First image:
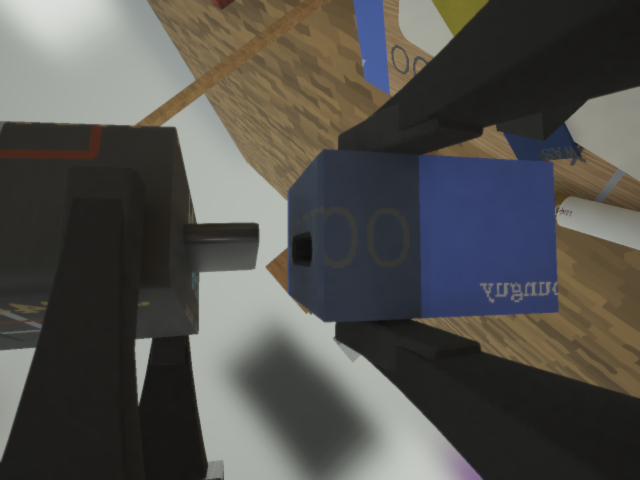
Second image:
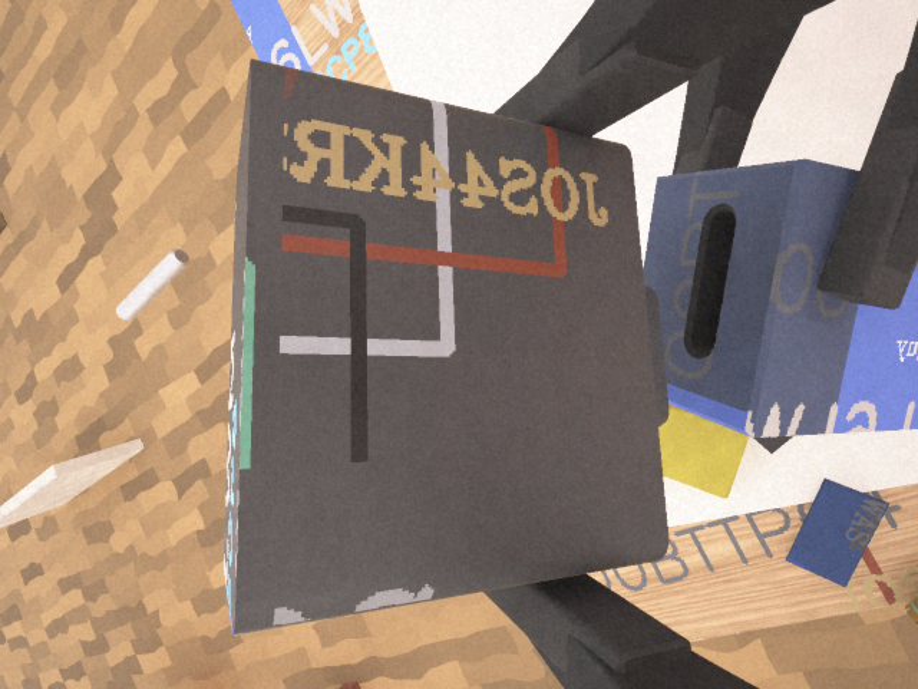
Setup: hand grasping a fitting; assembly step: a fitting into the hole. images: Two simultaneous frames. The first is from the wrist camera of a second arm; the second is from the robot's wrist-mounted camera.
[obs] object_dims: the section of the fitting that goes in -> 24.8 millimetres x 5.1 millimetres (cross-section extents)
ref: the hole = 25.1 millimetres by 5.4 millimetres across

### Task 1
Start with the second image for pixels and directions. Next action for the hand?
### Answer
Swing the fitting's tail end 2.1 degrees to the far side, pivoting on its tip. Turn it 20.1 degrees clockwise, as seen from its tail end. Shift the fitting 13.1 mm toward the top of the picture and 2.0 mm to the near side. Then guide it straight in.
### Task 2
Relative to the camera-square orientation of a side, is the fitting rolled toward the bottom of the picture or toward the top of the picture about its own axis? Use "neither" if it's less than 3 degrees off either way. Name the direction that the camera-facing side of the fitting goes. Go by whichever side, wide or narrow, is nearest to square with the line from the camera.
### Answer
Up
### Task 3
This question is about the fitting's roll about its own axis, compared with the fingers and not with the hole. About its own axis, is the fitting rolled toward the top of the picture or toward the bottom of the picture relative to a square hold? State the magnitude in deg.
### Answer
Up, 9.0 degrees
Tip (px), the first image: [256, 248]
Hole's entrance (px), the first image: [300, 249]
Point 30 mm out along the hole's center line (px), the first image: [160, 249]
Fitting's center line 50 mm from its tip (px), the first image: [34, 256]
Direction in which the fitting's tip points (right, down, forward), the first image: [0.97, -0.03, 0.22]
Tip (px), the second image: [653, 355]
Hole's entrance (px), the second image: [708, 282]
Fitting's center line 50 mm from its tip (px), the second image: [369, 347]
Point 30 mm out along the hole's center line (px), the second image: [561, 269]
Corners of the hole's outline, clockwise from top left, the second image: [708, 210], [734, 209], [709, 355], [685, 349]
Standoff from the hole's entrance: 9.2 mm
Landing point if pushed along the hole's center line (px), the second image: [693, 356]
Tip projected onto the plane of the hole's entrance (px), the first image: [292, 248]
